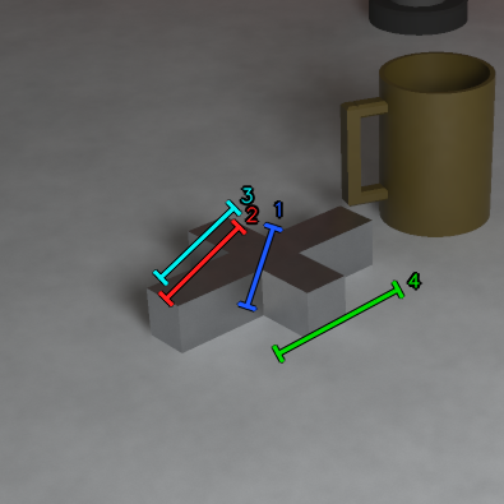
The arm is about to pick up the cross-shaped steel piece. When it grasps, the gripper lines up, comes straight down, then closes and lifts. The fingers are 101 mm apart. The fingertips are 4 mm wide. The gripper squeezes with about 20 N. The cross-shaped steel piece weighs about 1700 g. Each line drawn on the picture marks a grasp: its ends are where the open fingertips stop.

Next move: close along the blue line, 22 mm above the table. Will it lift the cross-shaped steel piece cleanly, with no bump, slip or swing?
Yes
